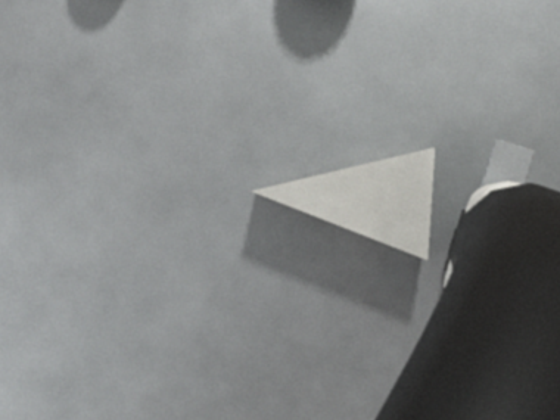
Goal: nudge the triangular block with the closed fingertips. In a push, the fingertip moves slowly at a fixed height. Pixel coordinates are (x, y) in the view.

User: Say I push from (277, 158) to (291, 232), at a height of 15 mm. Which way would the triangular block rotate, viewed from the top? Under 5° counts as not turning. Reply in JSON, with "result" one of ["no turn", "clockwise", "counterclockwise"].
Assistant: {"result": "counterclockwise"}
